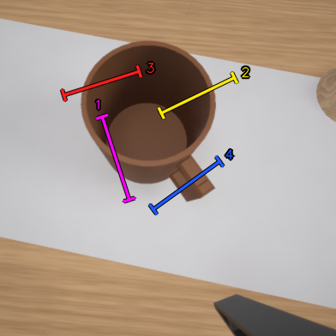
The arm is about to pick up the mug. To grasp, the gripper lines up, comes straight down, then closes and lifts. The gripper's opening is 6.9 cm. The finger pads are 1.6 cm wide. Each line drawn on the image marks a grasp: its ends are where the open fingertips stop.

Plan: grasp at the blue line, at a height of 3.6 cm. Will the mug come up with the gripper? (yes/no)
yes
